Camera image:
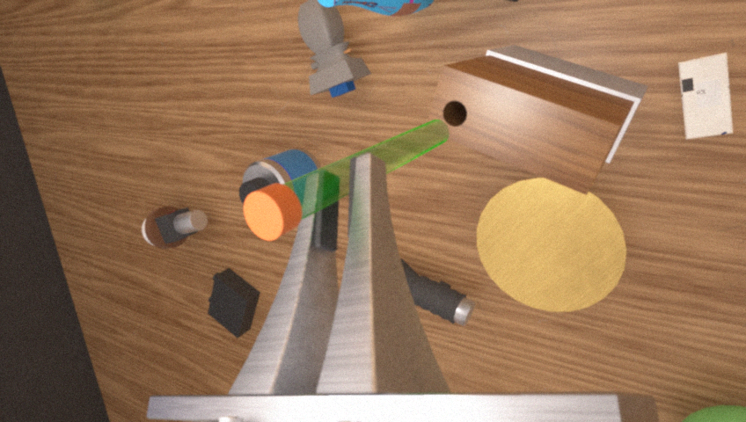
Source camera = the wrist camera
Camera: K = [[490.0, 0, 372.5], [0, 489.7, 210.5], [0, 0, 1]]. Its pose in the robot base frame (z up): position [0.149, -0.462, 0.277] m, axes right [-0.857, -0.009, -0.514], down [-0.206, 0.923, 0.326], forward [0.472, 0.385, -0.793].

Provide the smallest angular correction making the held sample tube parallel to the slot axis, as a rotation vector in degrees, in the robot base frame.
[0, 0, 0]

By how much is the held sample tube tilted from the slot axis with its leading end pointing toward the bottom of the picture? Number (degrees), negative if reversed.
0

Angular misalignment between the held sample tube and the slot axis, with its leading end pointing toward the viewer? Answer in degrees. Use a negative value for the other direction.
0

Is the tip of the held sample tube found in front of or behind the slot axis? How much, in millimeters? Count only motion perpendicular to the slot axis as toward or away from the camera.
0 mm

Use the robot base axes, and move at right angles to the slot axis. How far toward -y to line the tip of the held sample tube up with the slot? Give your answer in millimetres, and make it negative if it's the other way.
3

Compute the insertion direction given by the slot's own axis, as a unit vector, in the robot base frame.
[0.00, 0.00, -1.00]

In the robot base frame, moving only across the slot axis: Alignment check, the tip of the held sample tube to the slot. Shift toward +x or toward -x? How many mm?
+x, 2 mm

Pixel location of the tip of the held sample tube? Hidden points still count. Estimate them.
(438, 131)

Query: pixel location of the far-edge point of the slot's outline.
(444, 118)

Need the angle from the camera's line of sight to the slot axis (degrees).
24 degrees

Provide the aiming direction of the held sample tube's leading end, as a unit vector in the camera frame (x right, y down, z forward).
[0.51, -0.33, 0.79]

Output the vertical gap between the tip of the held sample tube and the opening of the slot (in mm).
20 mm

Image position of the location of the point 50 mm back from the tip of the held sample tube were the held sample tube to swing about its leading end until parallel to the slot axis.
(363, 167)

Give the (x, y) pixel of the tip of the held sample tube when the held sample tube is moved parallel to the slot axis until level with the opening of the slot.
(459, 121)
